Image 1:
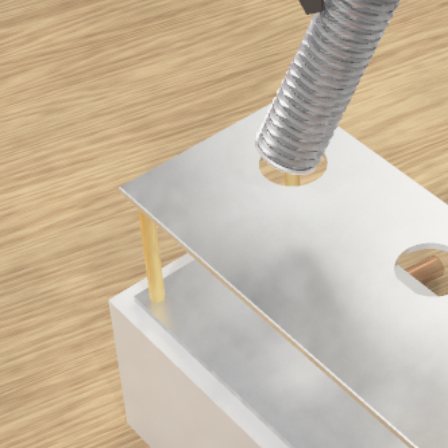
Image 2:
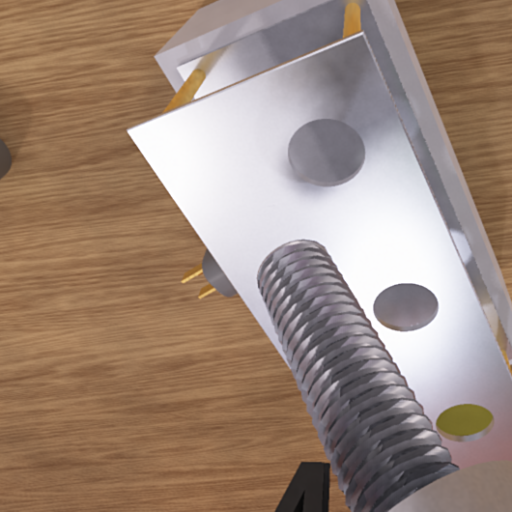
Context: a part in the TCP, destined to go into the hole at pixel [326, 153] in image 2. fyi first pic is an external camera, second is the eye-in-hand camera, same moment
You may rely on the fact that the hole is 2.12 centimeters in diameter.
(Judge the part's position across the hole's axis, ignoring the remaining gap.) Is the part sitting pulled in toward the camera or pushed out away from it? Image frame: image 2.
Pushed out away from the camera, 21.5 mm.
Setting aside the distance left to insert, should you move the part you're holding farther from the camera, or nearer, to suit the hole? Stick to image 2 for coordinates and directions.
Nearer
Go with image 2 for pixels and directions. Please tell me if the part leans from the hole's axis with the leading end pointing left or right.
left
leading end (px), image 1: (285,154)
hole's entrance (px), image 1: (293,163)
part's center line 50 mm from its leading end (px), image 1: (353,14)
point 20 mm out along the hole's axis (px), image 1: (291,113)
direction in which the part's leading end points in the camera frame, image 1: [-0.36, 0.78, 0.51]
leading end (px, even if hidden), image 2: (293,269)
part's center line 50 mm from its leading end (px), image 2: (380,442)
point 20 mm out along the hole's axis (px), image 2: (322,194)
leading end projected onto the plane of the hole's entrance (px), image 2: (301,216)
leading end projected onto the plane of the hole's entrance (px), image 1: (288,212)
